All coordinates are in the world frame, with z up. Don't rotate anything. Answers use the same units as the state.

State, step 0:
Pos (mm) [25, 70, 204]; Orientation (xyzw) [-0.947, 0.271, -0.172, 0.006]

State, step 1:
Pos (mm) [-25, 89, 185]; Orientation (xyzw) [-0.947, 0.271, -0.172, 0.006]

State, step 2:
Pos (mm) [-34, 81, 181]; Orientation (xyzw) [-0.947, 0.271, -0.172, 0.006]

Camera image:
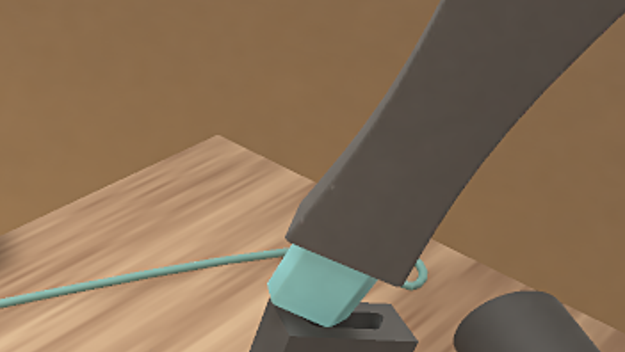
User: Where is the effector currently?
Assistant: [-34, 81, 181]

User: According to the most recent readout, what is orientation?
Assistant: [-0.947, 0.271, -0.172, 0.006]
